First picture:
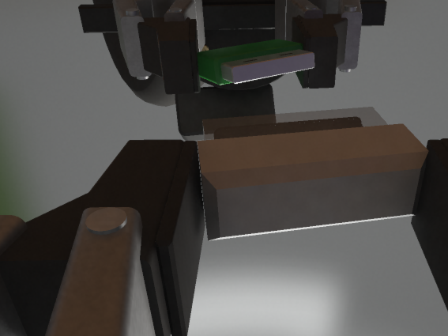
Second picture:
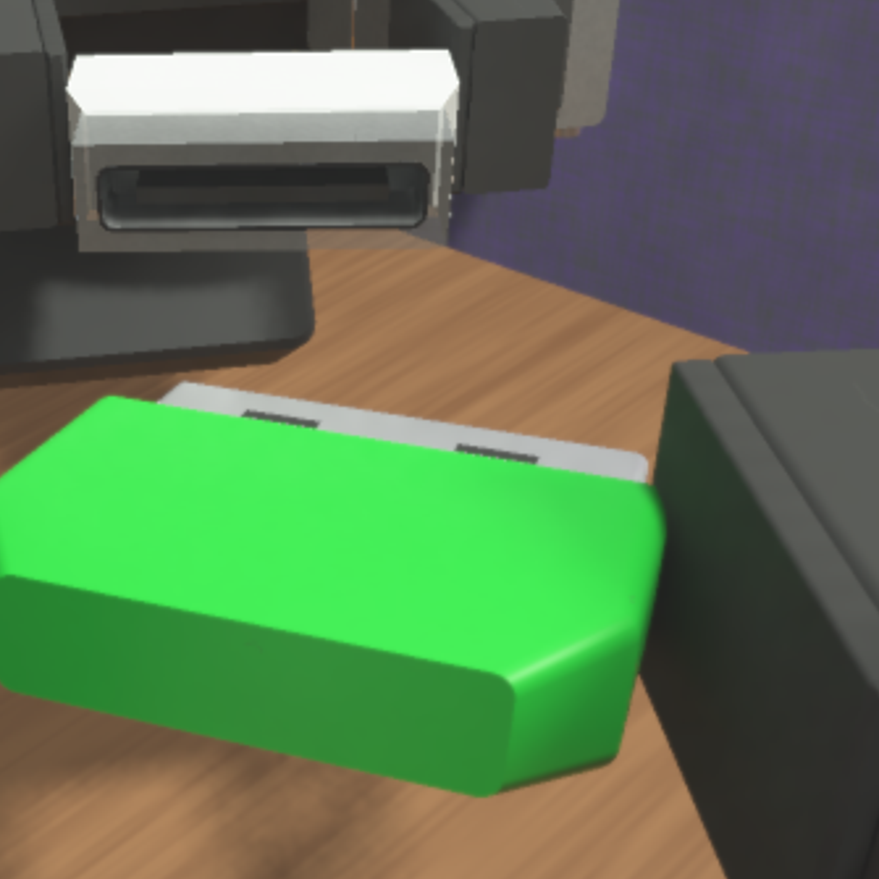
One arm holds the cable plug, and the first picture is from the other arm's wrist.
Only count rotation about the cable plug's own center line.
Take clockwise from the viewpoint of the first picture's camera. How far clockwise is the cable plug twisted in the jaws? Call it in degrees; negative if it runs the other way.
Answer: -4
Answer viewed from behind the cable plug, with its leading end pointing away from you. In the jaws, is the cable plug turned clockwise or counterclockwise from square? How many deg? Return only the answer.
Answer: 4° clockwise
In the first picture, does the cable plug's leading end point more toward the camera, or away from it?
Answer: Toward
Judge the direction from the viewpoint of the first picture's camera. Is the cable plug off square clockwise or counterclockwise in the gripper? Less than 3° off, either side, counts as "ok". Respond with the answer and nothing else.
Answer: Counterclockwise
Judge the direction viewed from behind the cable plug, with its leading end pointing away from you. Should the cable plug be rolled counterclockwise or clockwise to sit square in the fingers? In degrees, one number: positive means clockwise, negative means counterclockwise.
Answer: -4
